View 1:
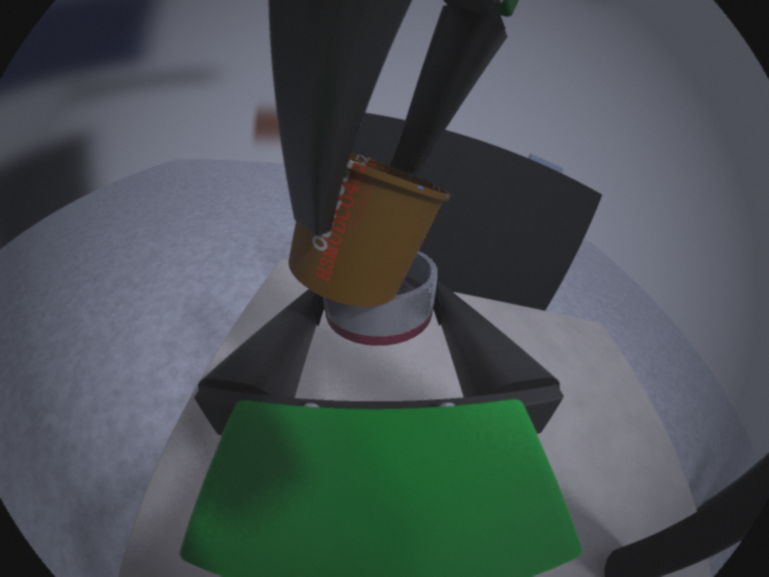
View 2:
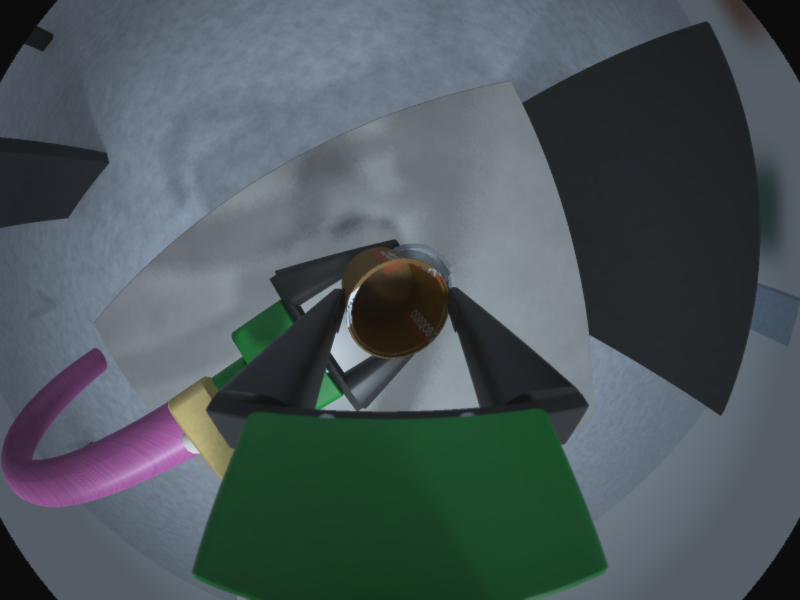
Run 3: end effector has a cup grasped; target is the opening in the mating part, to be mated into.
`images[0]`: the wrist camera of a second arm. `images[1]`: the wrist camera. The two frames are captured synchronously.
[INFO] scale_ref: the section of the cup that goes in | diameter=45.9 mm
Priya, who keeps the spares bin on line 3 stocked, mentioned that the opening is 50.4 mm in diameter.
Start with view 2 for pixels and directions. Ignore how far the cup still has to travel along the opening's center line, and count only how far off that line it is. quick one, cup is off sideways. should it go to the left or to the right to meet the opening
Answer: to the right
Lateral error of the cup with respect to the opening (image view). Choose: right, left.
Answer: Left
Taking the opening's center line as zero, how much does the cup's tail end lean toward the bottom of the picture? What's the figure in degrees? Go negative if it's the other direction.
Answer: 16
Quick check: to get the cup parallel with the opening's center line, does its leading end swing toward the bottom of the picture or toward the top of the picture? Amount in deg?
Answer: Down, 16°
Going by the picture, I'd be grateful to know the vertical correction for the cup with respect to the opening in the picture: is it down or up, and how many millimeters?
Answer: Down, 2 mm
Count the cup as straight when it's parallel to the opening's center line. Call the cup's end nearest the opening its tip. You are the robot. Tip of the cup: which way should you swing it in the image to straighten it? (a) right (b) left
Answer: a
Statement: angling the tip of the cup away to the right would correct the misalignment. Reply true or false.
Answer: true
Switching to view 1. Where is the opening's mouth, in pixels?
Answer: (378, 266)
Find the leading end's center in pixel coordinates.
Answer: (344, 271)
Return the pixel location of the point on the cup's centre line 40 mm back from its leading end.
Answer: (377, 176)
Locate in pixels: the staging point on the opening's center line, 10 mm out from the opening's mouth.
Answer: (378, 247)
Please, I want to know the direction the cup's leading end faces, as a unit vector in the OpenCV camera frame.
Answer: [-0.35, 0.82, 0.46]
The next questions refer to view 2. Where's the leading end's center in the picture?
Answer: (378, 283)
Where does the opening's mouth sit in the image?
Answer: (414, 286)
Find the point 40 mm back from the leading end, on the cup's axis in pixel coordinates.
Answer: (398, 309)
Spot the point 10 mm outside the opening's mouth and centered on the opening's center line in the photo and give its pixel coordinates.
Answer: (416, 287)
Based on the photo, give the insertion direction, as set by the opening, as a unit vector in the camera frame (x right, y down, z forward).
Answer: [-0.09, -0.10, 0.99]
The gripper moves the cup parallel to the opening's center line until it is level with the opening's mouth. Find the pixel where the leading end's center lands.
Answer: (378, 283)
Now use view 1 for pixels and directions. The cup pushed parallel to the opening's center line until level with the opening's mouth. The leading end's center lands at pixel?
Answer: (345, 288)
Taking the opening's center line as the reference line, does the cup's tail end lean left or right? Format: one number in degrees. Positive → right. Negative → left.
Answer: 20
